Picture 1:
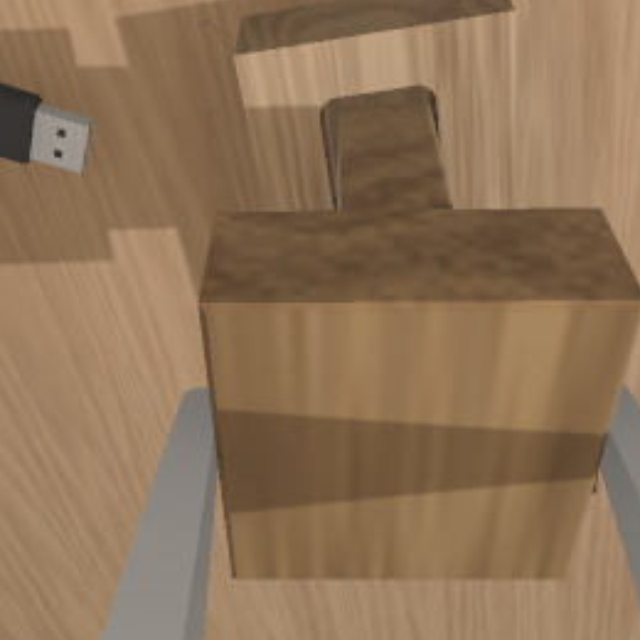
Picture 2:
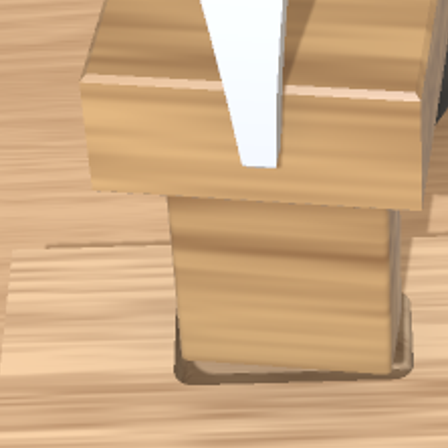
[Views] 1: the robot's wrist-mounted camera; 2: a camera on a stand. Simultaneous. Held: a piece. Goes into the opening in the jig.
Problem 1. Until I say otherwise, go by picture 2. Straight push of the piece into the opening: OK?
Not yet. Turn the piece 8° anticlockwise, as seen from its rear end. Then slide it straight in.
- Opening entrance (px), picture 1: (386, 192)
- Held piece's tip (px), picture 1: (381, 194)
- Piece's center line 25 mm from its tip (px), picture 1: (387, 256)
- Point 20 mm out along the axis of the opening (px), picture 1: (392, 241)
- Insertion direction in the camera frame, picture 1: [0.02, -0.65, 0.76]
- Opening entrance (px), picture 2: (293, 337)
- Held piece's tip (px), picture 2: (292, 331)
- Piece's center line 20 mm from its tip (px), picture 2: (287, 252)
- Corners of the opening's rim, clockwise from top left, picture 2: (176, 296), (410, 289), (414, 378), (173, 386)
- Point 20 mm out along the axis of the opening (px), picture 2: (289, 257)
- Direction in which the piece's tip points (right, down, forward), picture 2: [0.05, 0.72, 0.70]
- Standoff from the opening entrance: 0 mm
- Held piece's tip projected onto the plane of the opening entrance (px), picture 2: (292, 332)
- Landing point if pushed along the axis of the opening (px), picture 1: (381, 194)
